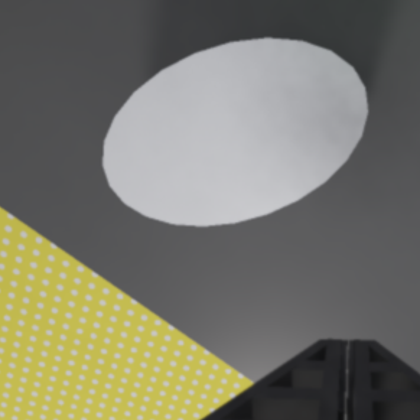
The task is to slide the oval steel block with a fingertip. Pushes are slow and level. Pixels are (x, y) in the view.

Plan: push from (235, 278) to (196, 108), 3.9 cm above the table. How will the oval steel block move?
It slides, and turns clockwise by about 30° (seen from above).
